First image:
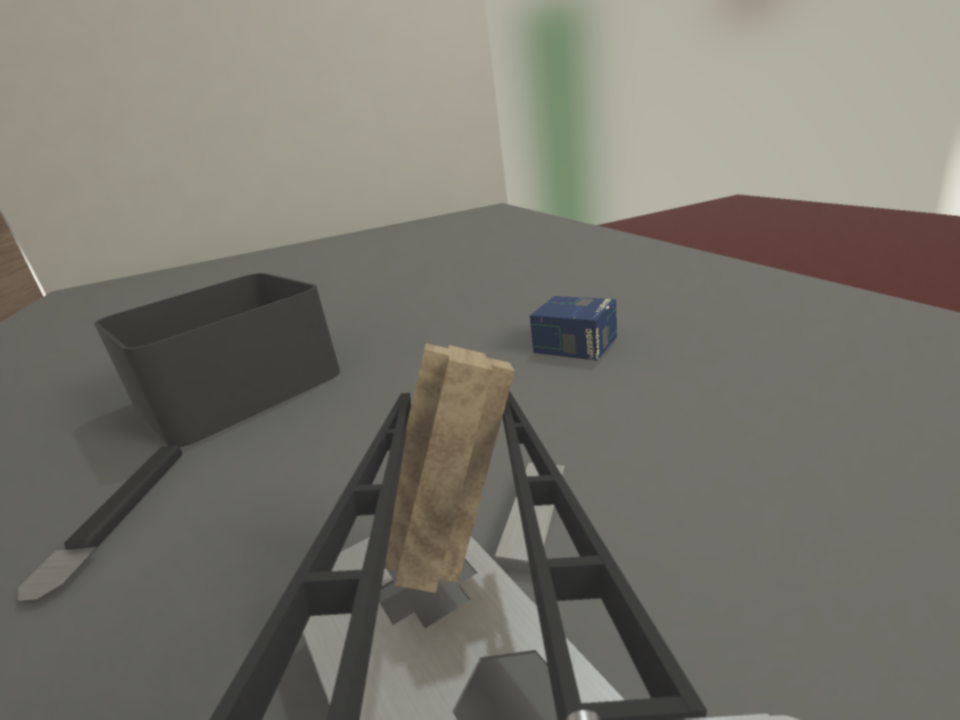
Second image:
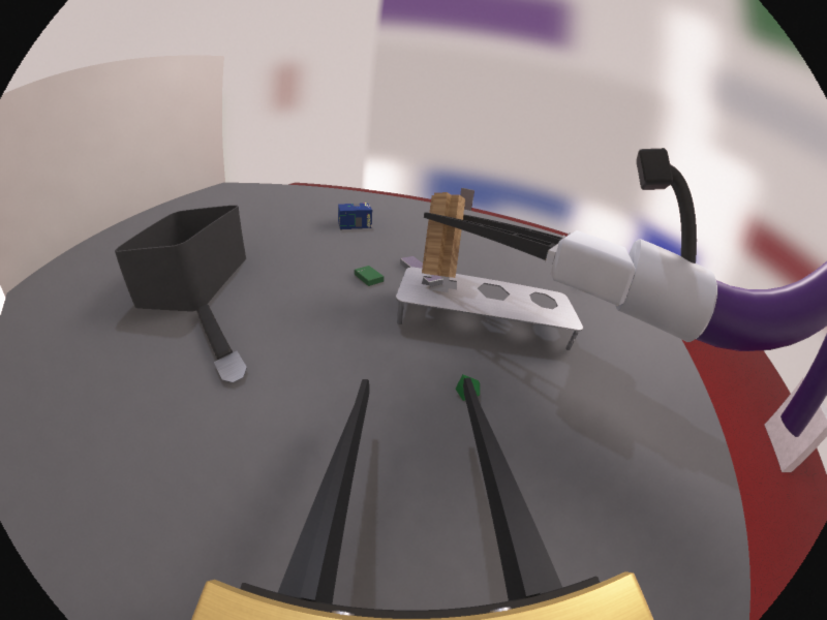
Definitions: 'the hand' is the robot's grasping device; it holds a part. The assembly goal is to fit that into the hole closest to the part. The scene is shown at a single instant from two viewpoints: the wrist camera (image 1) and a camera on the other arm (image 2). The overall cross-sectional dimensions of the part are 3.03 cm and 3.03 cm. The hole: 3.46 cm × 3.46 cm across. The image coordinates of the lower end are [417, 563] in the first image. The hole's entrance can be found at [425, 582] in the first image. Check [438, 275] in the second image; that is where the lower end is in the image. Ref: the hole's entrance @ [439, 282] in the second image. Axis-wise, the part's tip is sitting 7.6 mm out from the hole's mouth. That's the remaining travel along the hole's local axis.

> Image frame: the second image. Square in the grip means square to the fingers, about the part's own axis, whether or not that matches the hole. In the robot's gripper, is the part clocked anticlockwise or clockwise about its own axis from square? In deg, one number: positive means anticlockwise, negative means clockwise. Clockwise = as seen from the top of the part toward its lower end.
+2

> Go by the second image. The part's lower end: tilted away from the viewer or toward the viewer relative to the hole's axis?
Toward

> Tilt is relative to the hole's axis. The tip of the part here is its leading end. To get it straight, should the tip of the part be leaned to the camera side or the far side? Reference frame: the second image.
Lean it 27° to the far side.

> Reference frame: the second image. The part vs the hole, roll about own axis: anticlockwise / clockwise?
Clockwise
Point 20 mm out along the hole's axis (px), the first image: [415, 541]
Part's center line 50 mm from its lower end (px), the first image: [449, 435]
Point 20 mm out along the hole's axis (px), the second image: [442, 264]
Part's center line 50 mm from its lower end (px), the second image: [444, 225]
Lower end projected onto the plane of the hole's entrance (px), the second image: [437, 282]
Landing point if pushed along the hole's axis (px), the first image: [421, 578]

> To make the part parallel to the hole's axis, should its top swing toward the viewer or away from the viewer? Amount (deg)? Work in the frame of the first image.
Toward, 9°

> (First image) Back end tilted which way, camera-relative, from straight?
Away from the camera.
